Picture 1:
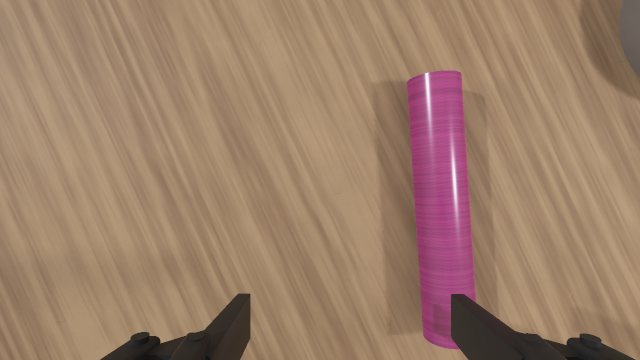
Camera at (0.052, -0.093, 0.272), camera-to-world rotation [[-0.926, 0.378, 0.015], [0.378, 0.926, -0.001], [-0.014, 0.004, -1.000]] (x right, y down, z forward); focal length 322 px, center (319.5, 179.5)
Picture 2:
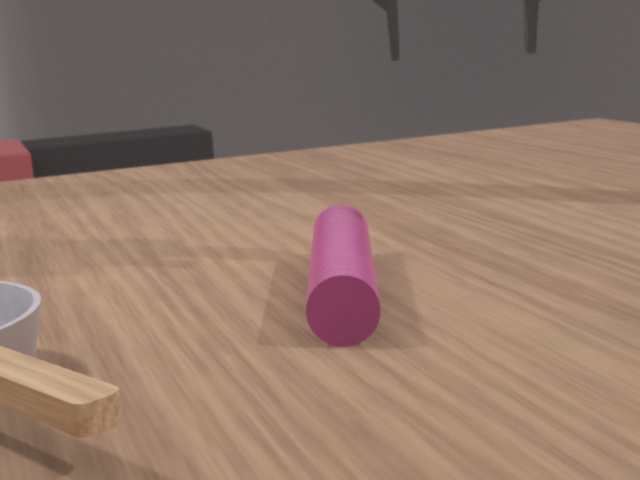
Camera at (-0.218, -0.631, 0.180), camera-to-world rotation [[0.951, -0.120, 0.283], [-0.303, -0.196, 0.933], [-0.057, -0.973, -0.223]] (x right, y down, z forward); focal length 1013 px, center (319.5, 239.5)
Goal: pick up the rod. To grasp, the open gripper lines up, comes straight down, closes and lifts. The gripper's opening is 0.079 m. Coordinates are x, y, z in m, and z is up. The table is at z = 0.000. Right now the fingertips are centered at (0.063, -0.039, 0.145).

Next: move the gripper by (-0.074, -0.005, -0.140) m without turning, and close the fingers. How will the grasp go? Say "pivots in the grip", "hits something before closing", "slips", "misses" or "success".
success

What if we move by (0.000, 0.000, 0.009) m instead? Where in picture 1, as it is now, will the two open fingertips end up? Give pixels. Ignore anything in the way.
(244, 326) and (461, 327)
